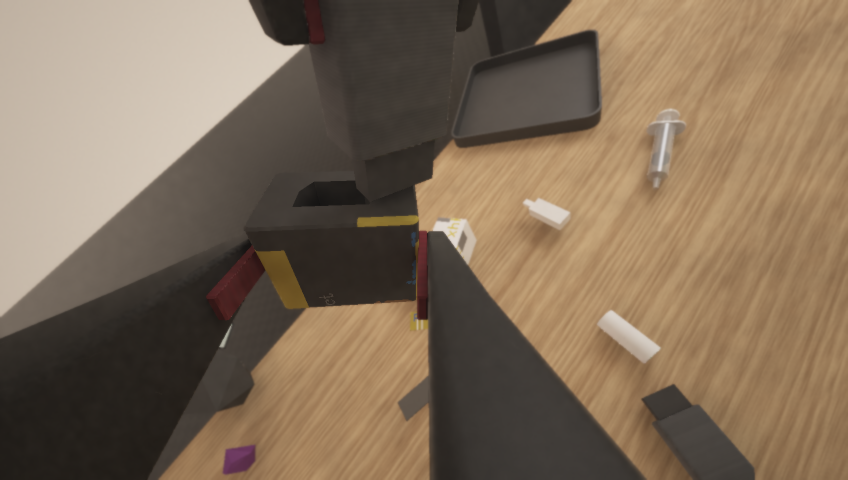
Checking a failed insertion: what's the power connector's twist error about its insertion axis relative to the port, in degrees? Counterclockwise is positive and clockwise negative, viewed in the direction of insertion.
32°
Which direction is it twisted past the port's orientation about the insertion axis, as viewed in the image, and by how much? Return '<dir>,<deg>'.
counterclockwise,32
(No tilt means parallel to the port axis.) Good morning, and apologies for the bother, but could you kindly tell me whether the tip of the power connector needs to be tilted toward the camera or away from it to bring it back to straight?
Toward
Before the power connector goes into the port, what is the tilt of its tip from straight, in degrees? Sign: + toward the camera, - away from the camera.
-3°
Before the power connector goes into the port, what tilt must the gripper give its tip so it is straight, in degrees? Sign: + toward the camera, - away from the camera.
+3°
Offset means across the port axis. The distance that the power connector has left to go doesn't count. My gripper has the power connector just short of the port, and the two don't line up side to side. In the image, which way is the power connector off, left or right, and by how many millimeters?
Right, 15.5 mm
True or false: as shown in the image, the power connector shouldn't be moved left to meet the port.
False
